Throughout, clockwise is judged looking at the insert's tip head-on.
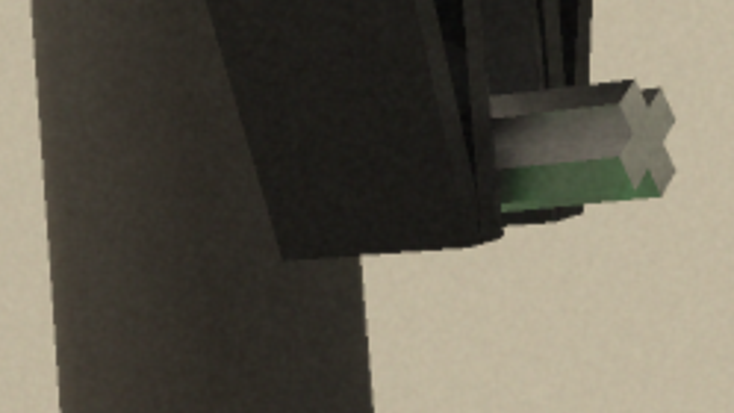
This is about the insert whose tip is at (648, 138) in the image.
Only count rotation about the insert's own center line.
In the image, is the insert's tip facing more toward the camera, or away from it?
Toward
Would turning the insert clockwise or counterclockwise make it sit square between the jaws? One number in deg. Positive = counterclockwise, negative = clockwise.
-30.5
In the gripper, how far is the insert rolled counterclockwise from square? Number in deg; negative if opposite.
30.5
